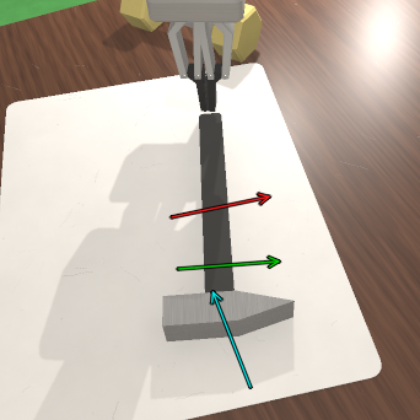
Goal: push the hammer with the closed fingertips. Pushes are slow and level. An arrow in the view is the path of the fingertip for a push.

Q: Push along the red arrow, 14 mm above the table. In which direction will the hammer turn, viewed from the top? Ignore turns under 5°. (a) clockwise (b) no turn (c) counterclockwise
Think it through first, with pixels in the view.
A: The push goes from (171, 217) to (269, 196).
In the view, it goes mostly right.
The center of mass is at (216, 298).
The push's line passes above the center of mass.
Pushing right, above the center of mass, turns it clockwise.
Answer: a
